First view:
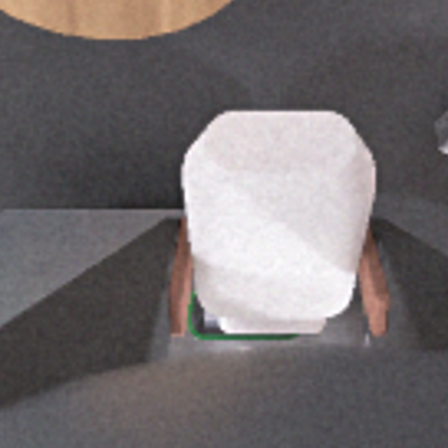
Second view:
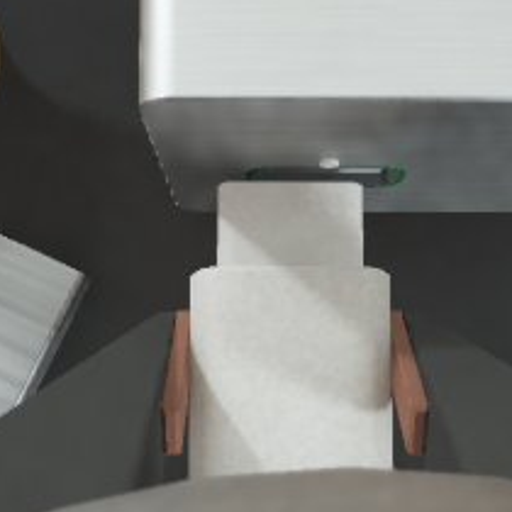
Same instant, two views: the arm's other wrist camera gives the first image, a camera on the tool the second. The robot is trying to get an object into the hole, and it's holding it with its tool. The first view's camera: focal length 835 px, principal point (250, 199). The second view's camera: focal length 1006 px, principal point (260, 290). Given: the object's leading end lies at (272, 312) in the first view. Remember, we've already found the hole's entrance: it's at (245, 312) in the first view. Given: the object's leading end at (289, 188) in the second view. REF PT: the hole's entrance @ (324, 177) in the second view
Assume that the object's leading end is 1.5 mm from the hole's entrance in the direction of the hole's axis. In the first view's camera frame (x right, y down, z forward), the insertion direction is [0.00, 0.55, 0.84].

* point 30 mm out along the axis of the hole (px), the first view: (244, 206)
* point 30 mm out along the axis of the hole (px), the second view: (327, 446)
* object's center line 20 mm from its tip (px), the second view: (290, 367)
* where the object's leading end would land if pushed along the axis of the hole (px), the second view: (289, 175)
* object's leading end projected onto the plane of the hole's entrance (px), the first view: (272, 316)
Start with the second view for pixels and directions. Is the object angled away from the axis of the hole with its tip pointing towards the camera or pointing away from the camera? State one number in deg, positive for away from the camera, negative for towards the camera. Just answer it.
0
